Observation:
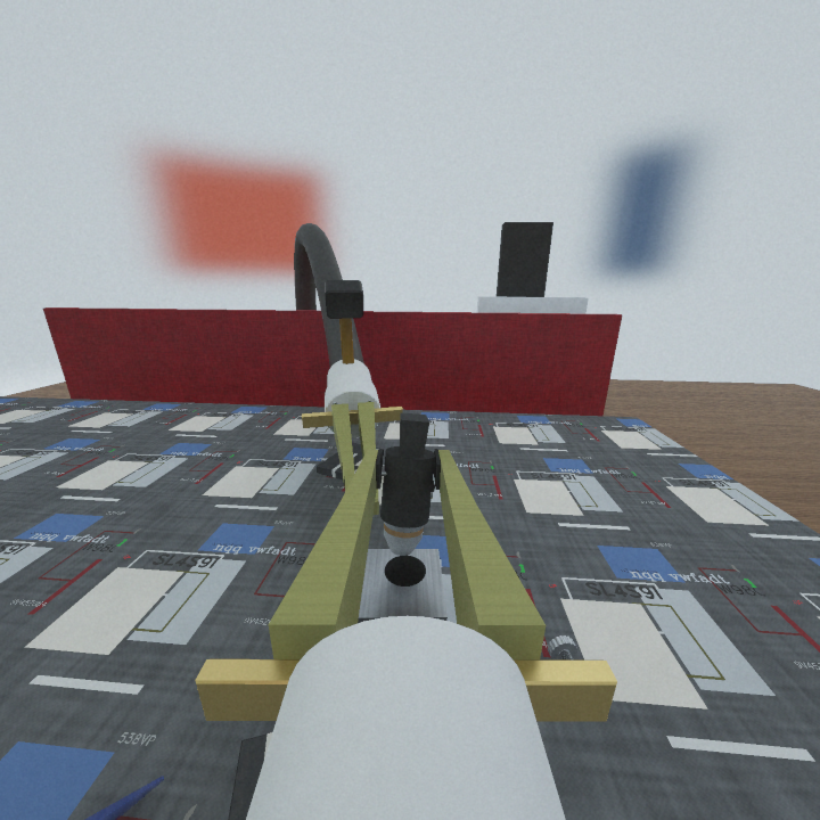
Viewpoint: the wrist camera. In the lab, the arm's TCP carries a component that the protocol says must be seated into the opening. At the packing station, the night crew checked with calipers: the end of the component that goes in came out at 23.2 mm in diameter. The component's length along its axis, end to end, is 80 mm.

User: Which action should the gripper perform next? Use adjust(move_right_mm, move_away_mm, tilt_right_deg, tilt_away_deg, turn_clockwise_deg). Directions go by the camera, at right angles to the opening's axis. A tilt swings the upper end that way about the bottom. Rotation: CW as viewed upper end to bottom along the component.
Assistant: adjust(2.2, -4.3, -5, -11, 0)
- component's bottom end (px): (401, 549)
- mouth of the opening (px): (405, 570)
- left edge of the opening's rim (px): (384, 570)
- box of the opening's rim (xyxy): [384, 555, 426, 586]
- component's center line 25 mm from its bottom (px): (405, 509)
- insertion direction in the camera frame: [-0.01, 0.95, 0.32]
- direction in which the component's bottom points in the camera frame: [-0.09, 0.99, 0.13]
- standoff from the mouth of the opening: 11.3 mm
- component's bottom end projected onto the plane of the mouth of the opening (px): (401, 564)
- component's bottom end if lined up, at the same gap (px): (405, 554)
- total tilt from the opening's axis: 12°
